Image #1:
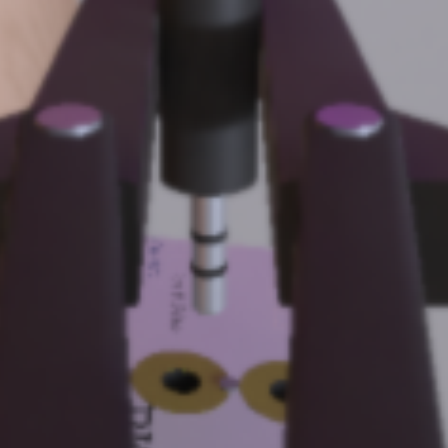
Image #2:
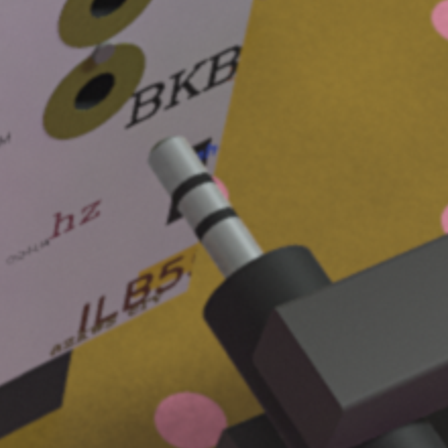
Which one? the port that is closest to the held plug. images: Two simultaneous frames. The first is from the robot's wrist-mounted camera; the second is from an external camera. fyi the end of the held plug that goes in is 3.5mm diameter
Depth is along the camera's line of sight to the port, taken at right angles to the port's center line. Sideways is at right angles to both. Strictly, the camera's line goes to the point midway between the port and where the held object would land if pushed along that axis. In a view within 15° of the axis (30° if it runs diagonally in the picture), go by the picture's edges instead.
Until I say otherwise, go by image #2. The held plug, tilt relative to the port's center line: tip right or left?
right
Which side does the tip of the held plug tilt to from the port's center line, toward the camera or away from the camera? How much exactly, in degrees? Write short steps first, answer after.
Tip at [163, 146]
10 mm back along its center line: [229, 245]
If it were straight, that would be at [242, 231]
The difference has a component of 2.4 px away from the camera
At about 5.72 px/mm, that's 2.4 / 5.72 = 0.4 mm
Its rear end leans asin(0.4 / 10) = 2° that way, so its tip points toward the camera
So: toward, 2°
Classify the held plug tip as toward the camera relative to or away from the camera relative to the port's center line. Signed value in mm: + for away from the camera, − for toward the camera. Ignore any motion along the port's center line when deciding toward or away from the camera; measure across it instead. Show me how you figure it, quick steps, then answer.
Image #2: tip at [163, 146], port at [94, 91]
Image #1: tip at [208, 309], port at [181, 381]
Let g be the gap along the axis, d the offset away from image #2's camera, and s the offset to the right in image #2
s ≈ 1.0 mm
In image #2 it looks 6.8 mm out along the axis: 0.87 g + 0.49 d = 6.8
In image #1 it looks 1.8 mm across the axis (right is positive): -0.81 d + 0.58 s = 1.8
Solving: g = 8.7 mm, d = -1.5 mm
So: -1.5
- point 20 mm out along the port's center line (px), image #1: [203, 204]
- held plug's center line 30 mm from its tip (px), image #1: [208, 17]
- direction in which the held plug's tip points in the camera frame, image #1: [0.00, 0.98, 0.20]
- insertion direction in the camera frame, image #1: [-0.11, 0.95, 0.29]
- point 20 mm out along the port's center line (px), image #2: [249, 259]
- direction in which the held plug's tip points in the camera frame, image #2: [-0.46, -0.75, 0.47]
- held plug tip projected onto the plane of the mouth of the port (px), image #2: [97, 75]
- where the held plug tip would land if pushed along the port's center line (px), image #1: [199, 383]
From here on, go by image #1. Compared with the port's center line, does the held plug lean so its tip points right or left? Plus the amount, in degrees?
right, 7°
